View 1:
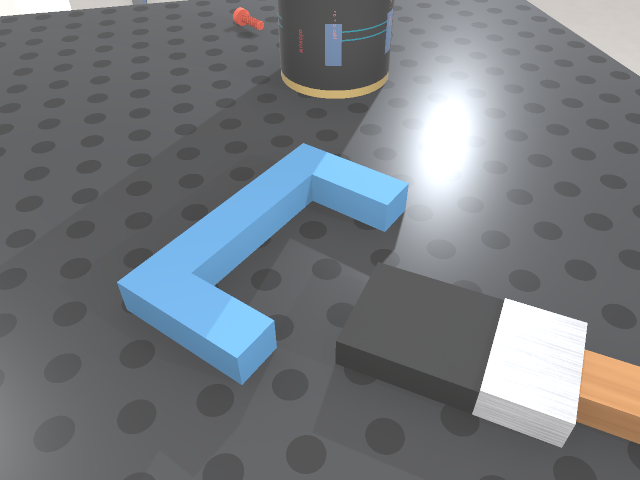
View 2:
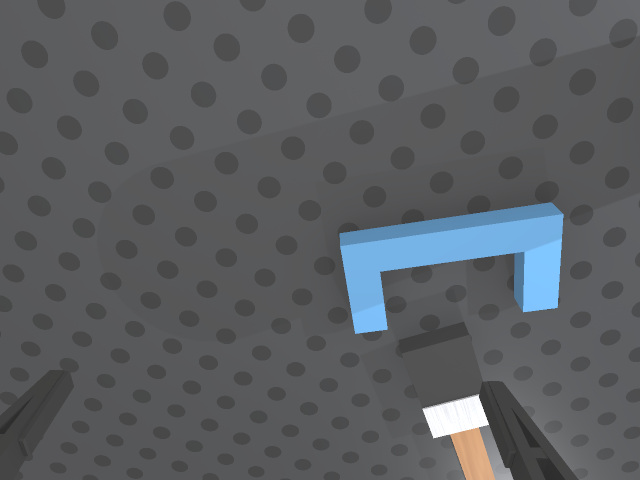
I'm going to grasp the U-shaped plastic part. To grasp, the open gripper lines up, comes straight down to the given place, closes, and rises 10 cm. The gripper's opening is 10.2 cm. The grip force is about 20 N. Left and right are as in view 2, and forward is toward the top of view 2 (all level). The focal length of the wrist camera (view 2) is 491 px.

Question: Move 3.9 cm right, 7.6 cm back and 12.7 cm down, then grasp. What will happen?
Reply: It's held firmly, and lifts cleanly.
